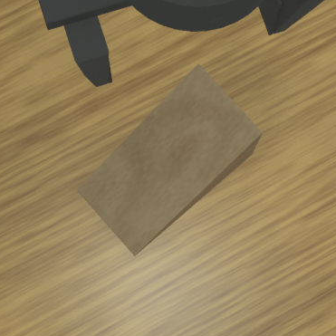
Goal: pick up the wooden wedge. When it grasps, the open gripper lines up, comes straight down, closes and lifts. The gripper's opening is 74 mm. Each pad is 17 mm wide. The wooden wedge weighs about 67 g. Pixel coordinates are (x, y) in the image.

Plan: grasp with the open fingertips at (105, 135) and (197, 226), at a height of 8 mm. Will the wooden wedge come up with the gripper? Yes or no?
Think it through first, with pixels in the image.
Way in: clear.
The fingers overlap it by 17 mm from their tips.
Width at the pads: 50 mm
Once gripped, the pads press on it head-on.
Weight: about 67 g
Center of mass: (183, 151), 23 mm horizontally from the middle of where it's gripped
The pads can hold that.
Answer: Yes
